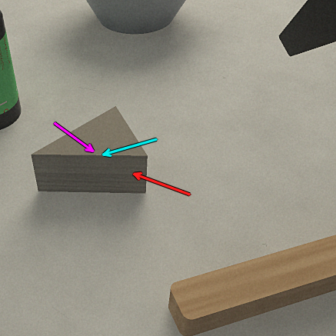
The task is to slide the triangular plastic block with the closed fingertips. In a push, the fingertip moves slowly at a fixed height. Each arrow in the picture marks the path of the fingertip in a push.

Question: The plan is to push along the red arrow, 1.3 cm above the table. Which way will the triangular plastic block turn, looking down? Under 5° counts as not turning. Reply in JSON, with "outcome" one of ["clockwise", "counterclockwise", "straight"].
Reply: {"outcome": "straight"}
